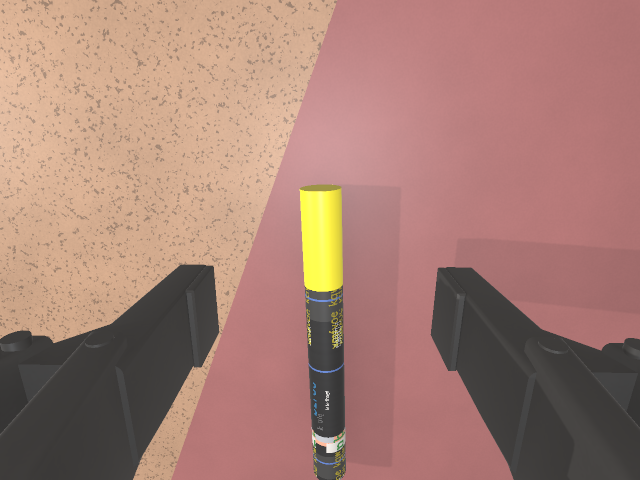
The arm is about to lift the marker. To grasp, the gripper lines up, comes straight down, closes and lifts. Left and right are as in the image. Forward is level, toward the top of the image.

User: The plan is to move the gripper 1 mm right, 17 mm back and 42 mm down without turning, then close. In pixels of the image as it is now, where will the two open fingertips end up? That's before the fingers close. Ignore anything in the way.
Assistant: [251, 292] and [405, 293]

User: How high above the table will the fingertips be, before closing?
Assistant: 8 mm

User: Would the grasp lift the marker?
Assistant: Yes

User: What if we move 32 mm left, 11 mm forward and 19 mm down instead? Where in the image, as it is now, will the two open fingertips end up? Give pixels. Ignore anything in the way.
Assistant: [135, 244] and [325, 246]

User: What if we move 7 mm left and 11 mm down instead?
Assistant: [204, 283] and [402, 286]

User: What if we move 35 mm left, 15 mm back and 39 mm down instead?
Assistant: [161, 289] and [318, 290]

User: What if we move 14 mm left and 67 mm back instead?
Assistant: [194, 470] and [377, 473]

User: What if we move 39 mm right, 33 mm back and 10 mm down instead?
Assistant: [342, 371] and [528, 374]

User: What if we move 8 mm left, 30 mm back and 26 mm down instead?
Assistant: [222, 338] and [388, 340]

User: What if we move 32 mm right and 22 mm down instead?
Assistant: [324, 272] and [507, 273]
